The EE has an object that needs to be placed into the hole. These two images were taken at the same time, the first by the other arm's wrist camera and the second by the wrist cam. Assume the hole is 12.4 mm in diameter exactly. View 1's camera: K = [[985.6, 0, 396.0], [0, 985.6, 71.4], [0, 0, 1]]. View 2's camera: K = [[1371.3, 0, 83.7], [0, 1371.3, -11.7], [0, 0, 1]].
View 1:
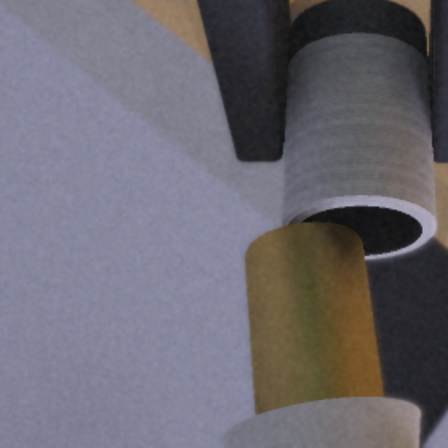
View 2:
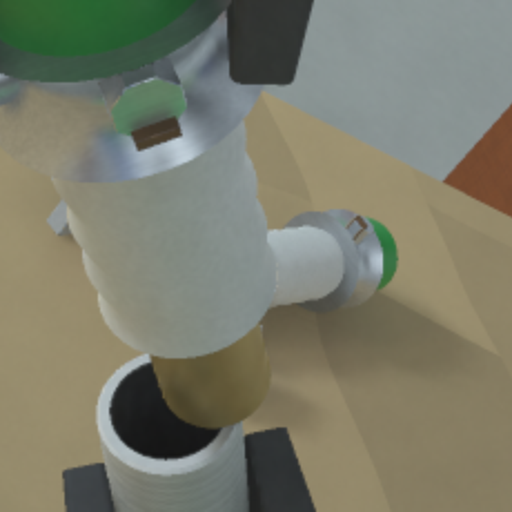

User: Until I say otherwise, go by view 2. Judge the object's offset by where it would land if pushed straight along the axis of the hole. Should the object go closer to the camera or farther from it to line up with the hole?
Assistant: Closer
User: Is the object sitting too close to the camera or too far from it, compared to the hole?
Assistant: Too far
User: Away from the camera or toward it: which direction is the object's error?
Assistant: Away from the camera.
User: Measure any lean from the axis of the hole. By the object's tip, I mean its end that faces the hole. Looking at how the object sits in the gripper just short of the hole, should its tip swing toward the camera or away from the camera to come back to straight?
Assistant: Its tip should swing 2° toward the camera.
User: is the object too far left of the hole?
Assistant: no
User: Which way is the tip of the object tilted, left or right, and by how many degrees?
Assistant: Right, 7 degrees
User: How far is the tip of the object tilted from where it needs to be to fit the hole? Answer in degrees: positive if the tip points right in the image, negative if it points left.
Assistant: +7°
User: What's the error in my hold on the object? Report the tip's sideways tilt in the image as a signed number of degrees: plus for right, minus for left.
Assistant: 7°
